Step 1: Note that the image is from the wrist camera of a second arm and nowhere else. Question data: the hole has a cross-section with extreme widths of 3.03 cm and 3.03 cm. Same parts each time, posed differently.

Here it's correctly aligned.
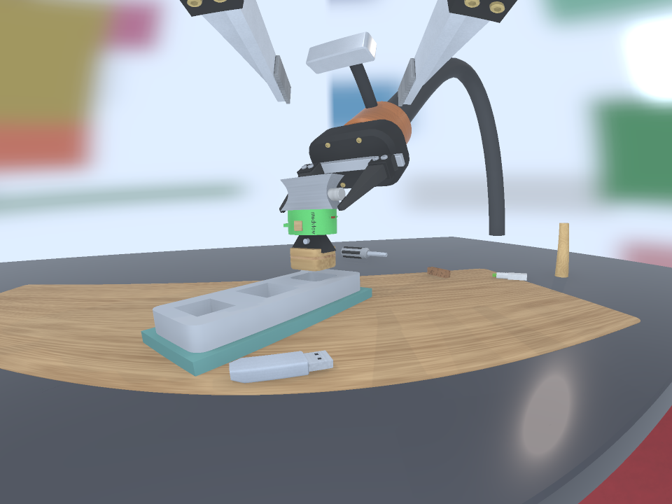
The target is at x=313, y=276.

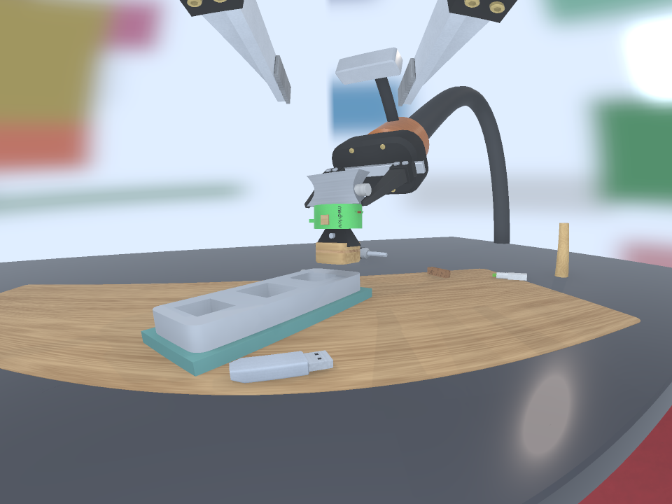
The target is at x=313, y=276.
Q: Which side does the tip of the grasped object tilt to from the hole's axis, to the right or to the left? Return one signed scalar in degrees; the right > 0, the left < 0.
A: -1.0
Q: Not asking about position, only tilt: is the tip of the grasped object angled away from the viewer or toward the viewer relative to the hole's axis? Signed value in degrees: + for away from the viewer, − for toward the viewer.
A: -2.6
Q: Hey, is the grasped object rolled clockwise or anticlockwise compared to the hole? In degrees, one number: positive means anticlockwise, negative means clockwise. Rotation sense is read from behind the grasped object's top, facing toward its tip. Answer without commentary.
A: -2.2
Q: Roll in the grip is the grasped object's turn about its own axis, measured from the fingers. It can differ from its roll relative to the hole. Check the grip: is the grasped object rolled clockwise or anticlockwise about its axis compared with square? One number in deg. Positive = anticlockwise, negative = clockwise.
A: -2.2
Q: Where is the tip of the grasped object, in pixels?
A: x=338, y=262
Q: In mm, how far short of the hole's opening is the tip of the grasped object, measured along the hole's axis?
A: 10.7 mm

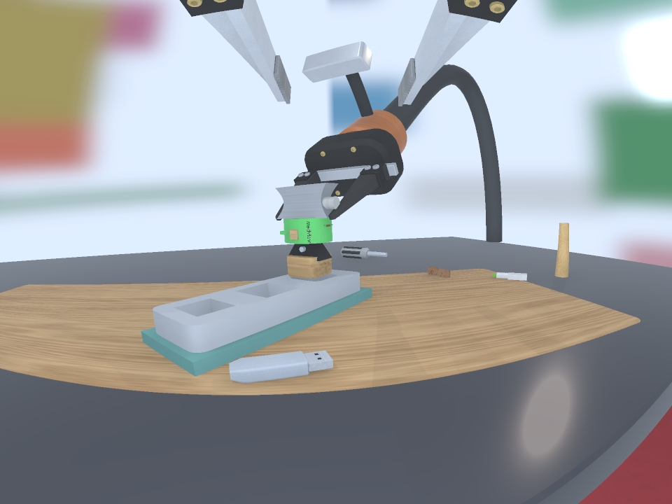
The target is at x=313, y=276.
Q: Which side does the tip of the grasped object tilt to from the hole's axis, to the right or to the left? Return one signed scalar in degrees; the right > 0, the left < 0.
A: 1.1
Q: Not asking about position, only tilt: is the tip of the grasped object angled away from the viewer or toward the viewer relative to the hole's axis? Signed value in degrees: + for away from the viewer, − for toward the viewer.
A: 1.3
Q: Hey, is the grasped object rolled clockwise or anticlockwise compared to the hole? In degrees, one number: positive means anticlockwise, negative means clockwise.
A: 0.0
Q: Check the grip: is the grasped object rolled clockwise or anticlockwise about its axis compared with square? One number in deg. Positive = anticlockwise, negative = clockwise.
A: 0.0
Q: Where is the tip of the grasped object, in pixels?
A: x=310, y=274
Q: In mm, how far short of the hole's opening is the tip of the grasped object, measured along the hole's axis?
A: 1.2 mm

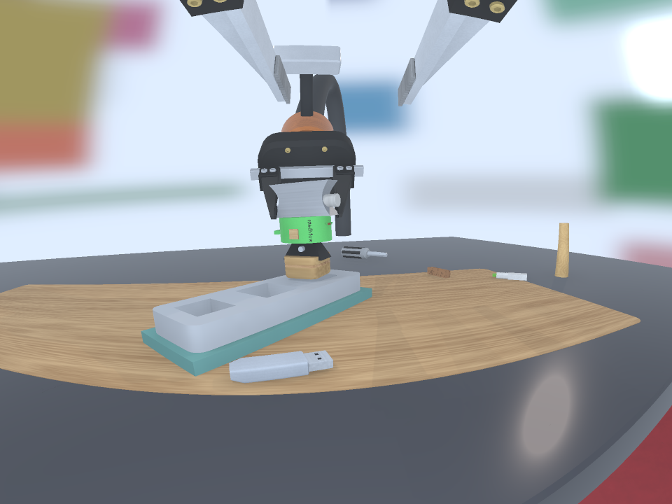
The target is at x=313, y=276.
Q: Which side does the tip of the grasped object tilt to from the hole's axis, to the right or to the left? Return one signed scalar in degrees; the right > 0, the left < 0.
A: 1.8
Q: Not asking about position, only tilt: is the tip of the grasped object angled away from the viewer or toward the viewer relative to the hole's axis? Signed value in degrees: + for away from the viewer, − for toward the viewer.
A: 2.4
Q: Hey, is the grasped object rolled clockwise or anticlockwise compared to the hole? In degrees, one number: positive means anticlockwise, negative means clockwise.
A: 8.8
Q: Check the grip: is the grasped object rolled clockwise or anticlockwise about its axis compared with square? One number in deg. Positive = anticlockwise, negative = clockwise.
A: -28.9
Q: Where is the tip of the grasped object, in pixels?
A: x=308, y=274
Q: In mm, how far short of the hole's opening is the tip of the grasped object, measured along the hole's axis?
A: 2.8 mm

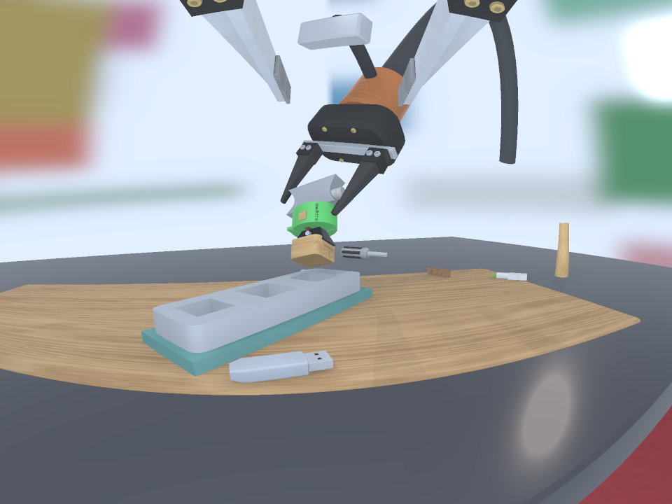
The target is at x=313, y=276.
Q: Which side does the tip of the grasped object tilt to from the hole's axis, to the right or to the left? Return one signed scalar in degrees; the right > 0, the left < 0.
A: -4.1
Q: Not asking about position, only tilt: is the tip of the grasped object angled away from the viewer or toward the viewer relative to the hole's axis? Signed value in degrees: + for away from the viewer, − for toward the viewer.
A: -27.8
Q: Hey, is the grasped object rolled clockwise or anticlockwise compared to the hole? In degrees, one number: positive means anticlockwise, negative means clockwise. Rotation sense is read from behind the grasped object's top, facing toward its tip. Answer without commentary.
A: 2.4
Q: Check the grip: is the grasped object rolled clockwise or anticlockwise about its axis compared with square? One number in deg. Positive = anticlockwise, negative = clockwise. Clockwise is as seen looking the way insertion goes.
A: -3.7
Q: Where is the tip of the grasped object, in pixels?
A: x=312, y=261
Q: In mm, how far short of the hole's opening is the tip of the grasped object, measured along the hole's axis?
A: 11.8 mm

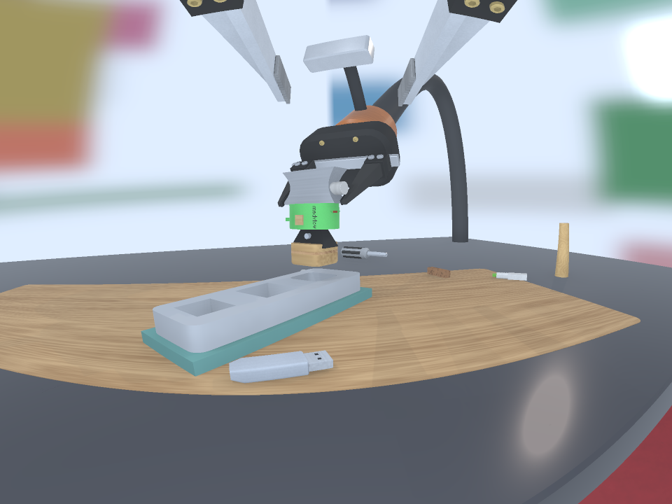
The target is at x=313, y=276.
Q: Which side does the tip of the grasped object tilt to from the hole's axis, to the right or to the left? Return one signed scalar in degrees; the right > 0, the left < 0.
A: -0.9
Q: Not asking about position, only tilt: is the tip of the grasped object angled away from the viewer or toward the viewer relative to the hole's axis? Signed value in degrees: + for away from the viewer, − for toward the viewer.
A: 0.4
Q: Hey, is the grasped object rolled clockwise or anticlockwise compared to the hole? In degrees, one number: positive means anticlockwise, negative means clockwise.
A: -2.4
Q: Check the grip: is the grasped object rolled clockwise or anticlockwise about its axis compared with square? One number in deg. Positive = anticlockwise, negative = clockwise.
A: -11.6
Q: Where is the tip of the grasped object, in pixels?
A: x=314, y=263
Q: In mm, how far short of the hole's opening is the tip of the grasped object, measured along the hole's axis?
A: 12.0 mm
